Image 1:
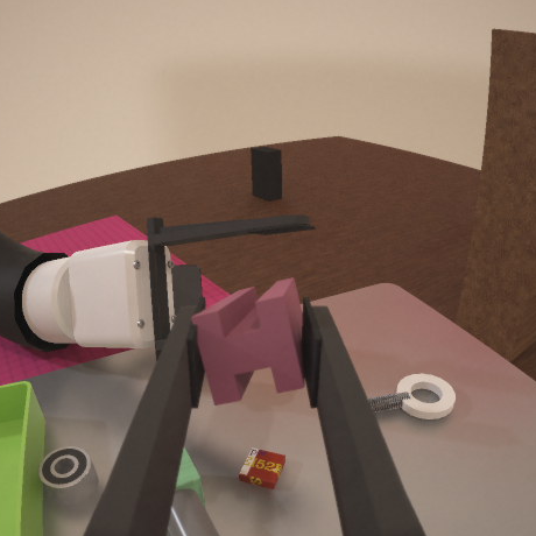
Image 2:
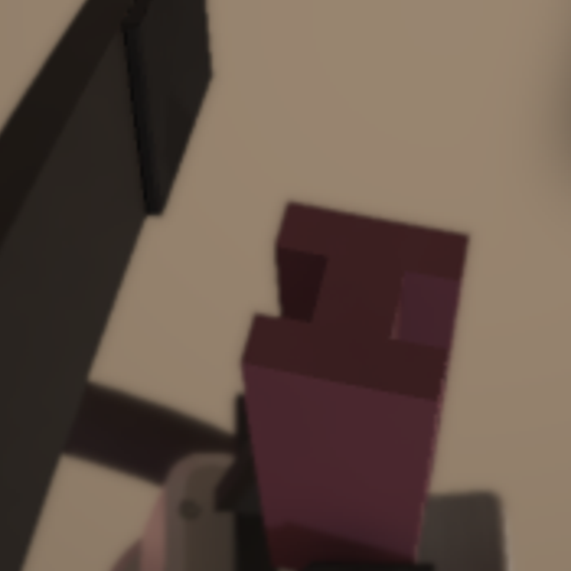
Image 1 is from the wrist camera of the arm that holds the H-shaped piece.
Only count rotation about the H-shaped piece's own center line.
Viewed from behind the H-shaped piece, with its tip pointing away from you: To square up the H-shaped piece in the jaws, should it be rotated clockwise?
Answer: Yes
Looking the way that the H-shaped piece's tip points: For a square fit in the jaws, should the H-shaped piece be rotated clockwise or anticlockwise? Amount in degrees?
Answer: Clockwise, 14°
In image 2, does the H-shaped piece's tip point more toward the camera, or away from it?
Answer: Toward
